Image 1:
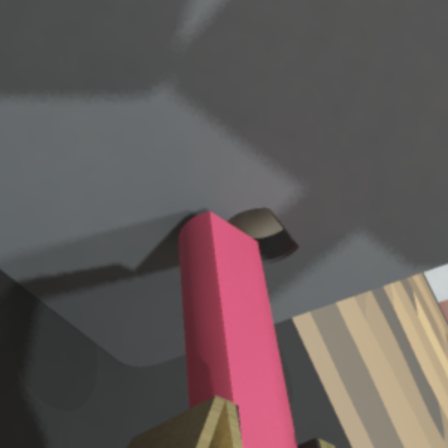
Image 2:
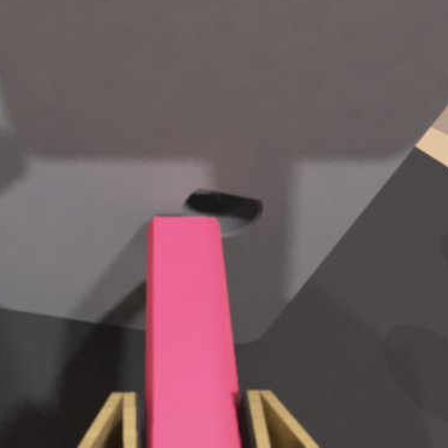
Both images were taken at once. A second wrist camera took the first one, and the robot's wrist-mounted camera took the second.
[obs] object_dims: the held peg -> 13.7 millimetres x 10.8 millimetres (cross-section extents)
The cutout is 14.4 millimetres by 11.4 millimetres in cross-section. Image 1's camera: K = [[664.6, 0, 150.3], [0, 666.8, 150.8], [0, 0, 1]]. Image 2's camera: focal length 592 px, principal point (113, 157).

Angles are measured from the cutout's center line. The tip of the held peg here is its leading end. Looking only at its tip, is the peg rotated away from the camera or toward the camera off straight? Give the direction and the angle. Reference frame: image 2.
Away from the camera, 4°

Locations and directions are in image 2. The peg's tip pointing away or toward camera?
away

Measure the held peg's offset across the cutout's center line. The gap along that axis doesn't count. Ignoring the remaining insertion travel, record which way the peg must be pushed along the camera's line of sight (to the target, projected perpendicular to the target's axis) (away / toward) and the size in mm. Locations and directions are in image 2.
Toward, 2 mm

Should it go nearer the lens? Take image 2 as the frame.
Yes

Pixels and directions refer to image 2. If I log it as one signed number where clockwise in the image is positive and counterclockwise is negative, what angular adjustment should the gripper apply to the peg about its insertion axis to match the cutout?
17°

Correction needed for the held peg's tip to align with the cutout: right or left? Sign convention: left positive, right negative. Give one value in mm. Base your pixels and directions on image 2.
-8

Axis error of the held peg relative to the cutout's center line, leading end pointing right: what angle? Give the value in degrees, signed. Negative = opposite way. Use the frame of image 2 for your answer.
1

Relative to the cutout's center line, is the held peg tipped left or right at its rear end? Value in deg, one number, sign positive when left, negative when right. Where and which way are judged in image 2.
1

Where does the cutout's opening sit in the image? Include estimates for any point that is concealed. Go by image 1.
(260, 237)

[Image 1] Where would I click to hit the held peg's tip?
(217, 238)

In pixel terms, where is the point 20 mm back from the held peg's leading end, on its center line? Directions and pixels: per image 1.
(230, 336)

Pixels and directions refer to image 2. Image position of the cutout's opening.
(221, 211)

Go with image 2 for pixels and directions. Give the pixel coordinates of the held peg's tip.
(183, 230)

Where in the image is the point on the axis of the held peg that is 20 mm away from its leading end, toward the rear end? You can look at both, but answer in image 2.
(187, 318)

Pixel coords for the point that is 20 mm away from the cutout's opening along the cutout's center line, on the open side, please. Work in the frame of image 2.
(235, 301)

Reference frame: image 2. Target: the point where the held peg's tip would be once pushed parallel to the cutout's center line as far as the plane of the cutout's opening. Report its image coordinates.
(182, 223)

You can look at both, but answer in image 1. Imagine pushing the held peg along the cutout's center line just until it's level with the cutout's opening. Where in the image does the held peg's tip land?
(217, 230)
